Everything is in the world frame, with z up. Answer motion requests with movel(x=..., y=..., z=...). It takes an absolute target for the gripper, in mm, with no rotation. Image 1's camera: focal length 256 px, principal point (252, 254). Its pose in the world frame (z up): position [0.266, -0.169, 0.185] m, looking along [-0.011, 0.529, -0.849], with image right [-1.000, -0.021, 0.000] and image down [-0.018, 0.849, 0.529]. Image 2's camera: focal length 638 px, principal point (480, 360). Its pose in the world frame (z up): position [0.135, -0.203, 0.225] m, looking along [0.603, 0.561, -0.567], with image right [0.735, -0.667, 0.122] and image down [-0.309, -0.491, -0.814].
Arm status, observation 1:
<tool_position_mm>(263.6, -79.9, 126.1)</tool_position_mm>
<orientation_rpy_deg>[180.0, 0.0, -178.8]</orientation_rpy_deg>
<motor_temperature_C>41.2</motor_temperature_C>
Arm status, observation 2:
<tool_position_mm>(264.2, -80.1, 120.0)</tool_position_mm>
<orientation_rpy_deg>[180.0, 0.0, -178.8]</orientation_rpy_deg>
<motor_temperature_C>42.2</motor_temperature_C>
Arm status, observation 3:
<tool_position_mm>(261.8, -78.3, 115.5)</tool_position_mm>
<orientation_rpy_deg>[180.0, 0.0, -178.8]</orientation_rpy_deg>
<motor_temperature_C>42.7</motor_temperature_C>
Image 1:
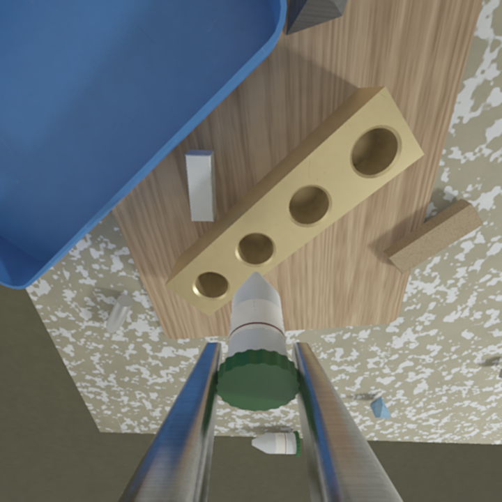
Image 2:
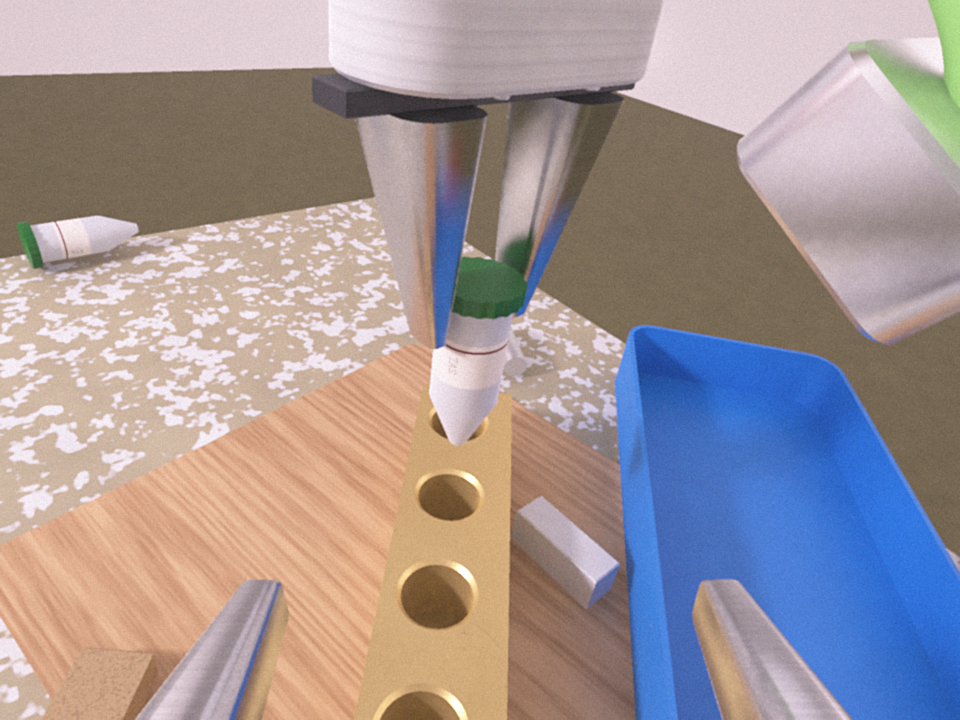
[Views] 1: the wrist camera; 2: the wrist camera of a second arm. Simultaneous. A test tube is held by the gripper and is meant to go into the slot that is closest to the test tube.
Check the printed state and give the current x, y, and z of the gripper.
(261.8, -78.3, 115.5)
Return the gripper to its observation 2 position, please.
movel(x=264.2, y=-80.1, z=120.0)
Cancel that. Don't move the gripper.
movel(x=261.8, y=-78.3, z=115.5)
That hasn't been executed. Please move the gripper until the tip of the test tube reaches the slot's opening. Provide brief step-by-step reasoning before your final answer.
Now at (261.8, -78.3, 115.5)
Move by (-0.1, 0.1, -28.6)
x: 261.8 - 0.1 = 261.7
y: -78.3 + 0.1 = -78.2
z: 115.5 - 28.6 = 86.9
Answer: movel(x=261.7, y=-78.2, z=86.9)
